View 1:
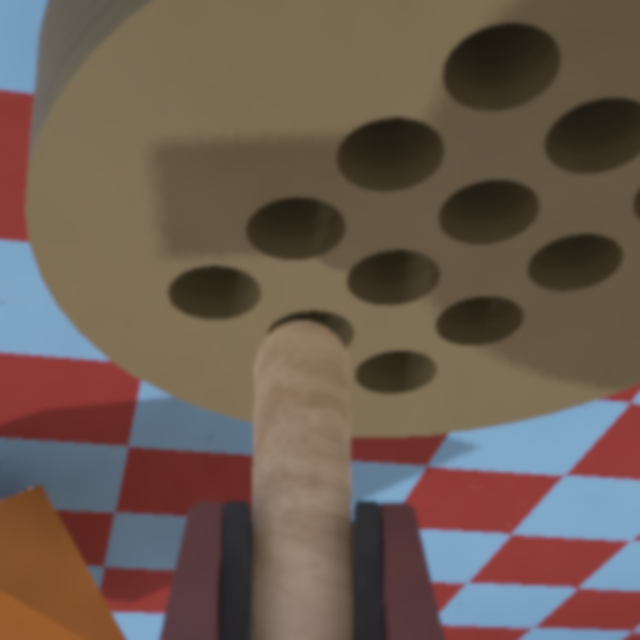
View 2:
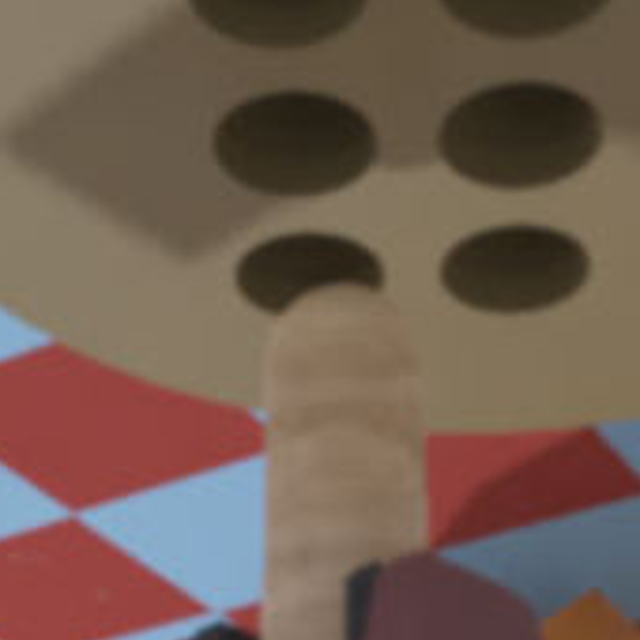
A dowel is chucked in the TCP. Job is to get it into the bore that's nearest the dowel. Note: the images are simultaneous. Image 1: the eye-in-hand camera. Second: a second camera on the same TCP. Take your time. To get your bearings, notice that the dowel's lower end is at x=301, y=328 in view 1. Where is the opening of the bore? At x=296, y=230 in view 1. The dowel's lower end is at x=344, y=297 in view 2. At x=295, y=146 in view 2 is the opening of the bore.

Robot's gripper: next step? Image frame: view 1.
Tilt the dowel's tail end 3° right and 2° to the near side, pivoting on its tip. Move the dowel 0.4 cm to the near side. Then slide it straight in.
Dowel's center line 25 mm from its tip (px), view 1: x=301, y=597
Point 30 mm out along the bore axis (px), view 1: x=311, y=539
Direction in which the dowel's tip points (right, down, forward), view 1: [0.00, -0.90, 0.43]
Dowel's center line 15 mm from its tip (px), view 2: x=345, y=557
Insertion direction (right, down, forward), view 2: [0.00, -0.88, 0.48]
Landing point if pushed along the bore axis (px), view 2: x=343, y=175
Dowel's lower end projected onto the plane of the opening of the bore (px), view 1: x=298, y=254
